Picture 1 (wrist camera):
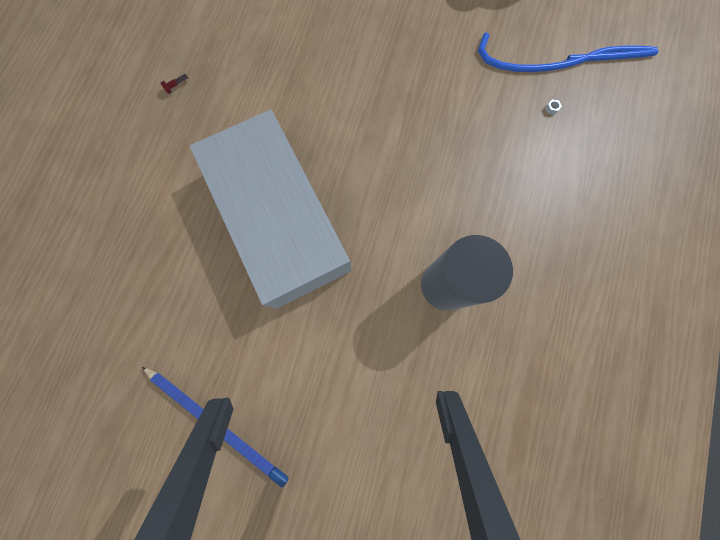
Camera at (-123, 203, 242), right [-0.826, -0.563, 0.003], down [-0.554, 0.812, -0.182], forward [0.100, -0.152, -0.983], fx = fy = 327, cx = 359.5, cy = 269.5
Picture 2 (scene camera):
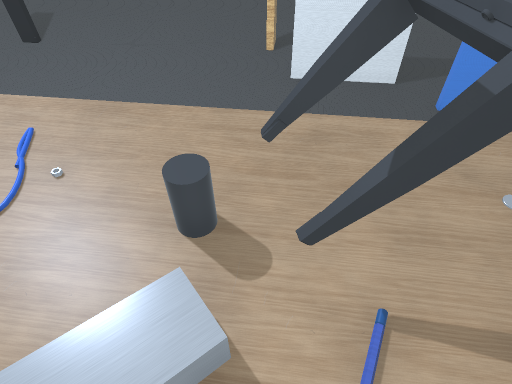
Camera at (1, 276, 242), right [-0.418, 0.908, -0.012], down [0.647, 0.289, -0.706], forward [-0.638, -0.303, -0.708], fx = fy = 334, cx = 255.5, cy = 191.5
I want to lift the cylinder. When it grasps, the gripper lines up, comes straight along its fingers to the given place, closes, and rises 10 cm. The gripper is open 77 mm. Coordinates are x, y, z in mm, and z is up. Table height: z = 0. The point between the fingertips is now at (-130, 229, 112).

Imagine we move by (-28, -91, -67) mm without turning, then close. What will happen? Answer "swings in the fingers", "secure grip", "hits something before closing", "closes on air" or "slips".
secure grip
